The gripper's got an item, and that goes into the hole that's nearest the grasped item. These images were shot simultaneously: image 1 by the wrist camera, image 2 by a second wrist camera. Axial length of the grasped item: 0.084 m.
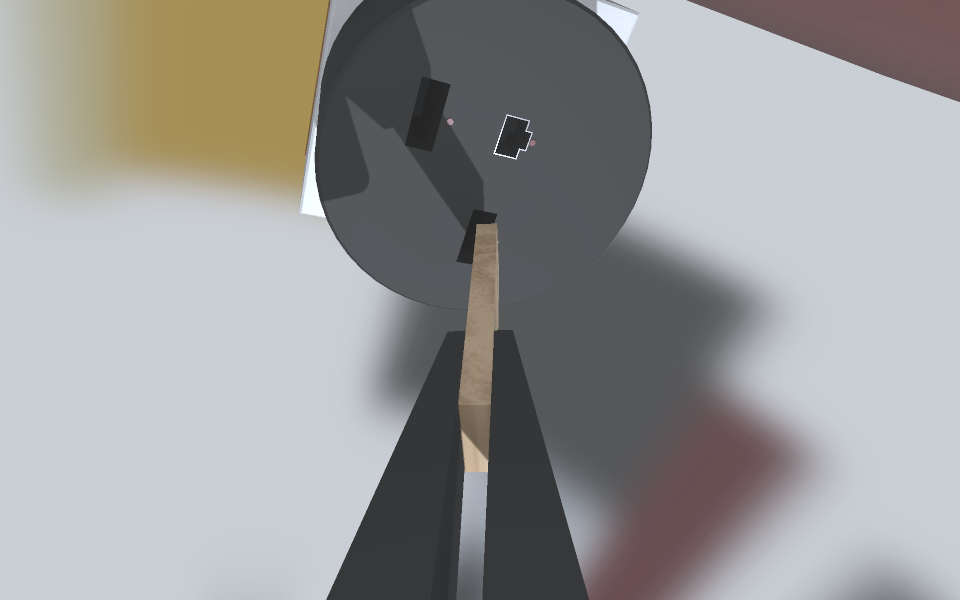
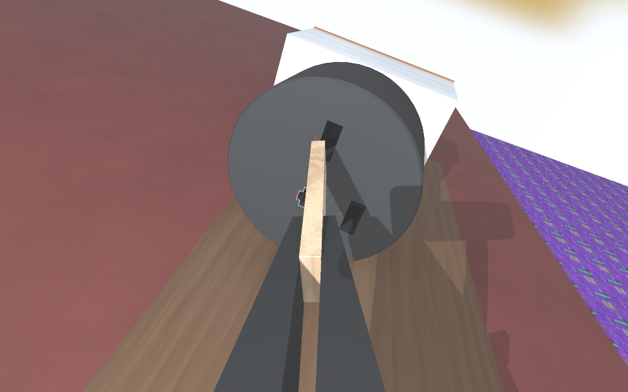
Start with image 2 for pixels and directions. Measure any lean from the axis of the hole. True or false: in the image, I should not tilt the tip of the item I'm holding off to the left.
True
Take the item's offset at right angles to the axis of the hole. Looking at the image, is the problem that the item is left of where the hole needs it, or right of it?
It's left of it.
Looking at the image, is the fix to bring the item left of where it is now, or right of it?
The fix is to bring it right.
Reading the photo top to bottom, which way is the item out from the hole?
Toward the bottom
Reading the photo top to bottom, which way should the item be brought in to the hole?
Toward the top
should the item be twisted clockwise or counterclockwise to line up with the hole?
clockwise
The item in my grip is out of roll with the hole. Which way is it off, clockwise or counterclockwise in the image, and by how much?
Counterclockwise, by 21°.
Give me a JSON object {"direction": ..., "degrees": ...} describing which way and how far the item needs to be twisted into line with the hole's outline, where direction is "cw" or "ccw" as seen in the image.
{"direction": "cw", "degrees": 21}
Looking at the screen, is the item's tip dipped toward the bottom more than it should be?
No
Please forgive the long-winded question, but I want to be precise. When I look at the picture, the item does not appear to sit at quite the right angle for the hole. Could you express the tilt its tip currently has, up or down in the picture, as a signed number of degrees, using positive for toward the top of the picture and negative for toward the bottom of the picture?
+5°
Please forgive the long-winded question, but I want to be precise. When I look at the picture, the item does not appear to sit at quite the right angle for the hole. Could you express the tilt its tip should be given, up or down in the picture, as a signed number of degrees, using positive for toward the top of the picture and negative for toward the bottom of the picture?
-5°
